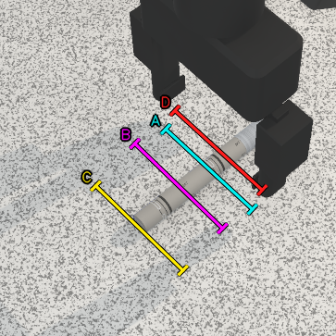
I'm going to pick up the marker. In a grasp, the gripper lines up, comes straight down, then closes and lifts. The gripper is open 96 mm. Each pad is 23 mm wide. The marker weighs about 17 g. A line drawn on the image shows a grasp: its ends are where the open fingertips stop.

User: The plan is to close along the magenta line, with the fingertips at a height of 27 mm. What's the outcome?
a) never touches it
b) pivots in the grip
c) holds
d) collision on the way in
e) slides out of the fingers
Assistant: a
